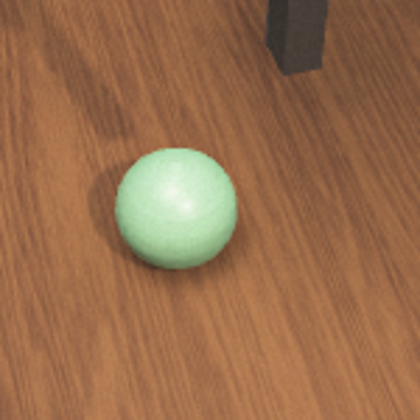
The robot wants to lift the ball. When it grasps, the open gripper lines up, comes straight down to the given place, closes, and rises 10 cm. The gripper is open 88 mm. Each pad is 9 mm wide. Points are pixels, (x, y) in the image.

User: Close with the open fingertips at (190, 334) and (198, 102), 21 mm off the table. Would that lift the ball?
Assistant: Yes
